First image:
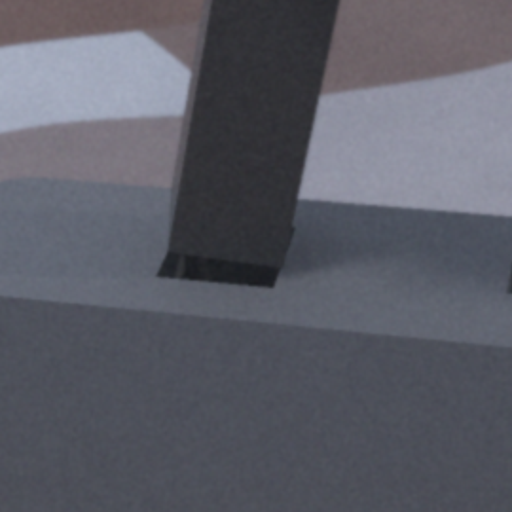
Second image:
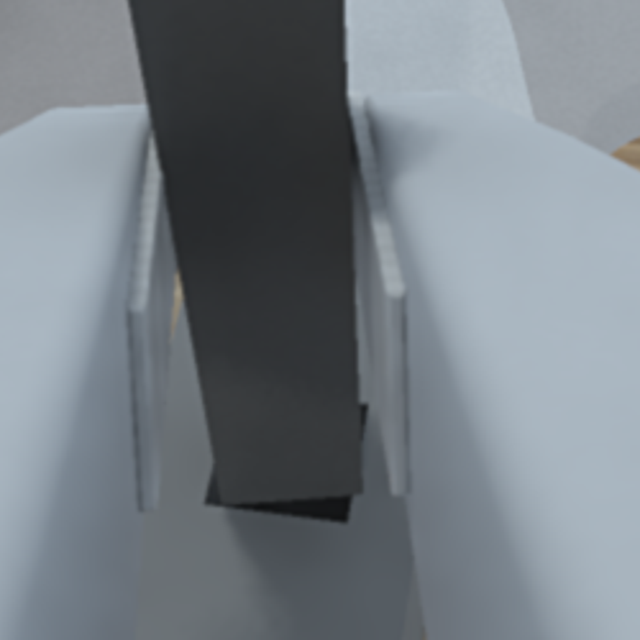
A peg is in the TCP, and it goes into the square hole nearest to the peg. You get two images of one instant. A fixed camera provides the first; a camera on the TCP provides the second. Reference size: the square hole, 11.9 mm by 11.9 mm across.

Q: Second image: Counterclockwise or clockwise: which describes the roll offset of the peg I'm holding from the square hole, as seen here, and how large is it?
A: Counterclockwise, 12°.
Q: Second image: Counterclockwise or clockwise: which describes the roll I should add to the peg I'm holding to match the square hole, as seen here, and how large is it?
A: Clockwise, 12°.
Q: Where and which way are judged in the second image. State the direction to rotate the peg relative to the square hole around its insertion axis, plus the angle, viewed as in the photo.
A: clockwise, 12°
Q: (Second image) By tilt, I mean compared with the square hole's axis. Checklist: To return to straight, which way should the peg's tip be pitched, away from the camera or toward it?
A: The tip should be pitched 11° toward the camera.
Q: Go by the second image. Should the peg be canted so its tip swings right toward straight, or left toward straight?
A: Left
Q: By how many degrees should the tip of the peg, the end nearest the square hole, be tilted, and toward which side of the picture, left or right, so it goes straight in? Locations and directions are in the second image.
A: 2° to the left
